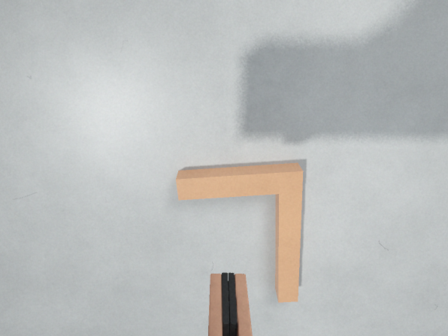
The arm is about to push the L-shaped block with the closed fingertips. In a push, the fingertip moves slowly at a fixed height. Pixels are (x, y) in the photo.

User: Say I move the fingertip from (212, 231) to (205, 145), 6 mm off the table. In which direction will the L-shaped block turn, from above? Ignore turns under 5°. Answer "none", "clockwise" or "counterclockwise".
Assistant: clockwise

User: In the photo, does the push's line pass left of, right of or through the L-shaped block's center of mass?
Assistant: Left of it

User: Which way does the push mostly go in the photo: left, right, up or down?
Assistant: up
